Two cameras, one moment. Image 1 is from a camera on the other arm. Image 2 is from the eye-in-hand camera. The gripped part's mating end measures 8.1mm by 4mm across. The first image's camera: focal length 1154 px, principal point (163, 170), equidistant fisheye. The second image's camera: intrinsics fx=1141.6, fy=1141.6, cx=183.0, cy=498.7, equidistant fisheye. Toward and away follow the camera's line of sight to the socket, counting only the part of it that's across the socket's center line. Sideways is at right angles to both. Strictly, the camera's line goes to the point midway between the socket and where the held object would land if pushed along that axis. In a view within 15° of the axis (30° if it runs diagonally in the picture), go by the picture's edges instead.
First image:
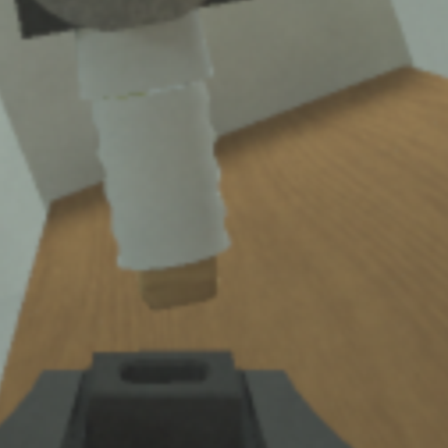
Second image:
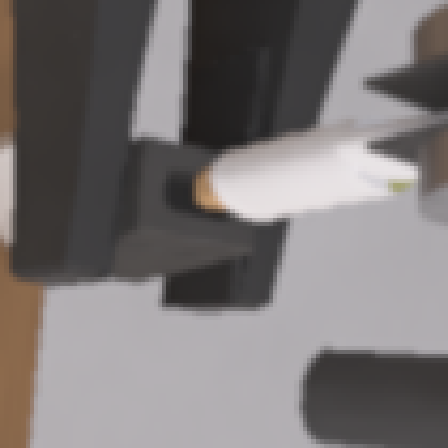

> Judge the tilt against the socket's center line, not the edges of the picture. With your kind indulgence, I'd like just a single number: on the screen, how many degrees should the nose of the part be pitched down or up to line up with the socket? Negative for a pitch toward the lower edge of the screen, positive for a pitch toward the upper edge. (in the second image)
-4°
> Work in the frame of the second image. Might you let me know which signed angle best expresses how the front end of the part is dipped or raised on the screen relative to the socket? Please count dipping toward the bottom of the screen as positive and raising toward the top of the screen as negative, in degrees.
-4°
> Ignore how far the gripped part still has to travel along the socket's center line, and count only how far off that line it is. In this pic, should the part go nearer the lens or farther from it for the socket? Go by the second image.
Farther
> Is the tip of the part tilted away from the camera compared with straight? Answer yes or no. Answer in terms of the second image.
no
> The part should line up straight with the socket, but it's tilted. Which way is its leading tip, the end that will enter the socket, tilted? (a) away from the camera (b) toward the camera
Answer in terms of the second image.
b
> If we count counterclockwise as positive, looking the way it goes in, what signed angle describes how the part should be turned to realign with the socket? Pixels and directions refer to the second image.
-7°
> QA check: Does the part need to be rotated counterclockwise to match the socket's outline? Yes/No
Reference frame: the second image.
No
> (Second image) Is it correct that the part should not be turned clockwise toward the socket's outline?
No
